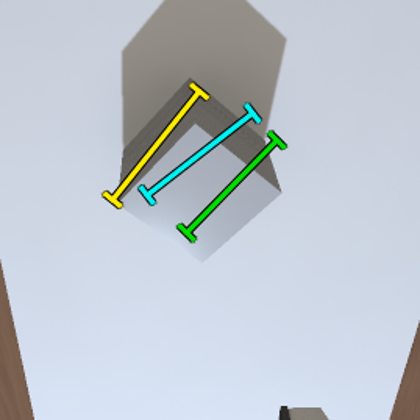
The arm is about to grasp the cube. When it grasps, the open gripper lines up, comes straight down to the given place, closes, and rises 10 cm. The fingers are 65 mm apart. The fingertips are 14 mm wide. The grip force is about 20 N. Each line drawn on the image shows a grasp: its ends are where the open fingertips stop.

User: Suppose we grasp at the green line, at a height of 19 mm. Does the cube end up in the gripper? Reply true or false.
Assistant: true
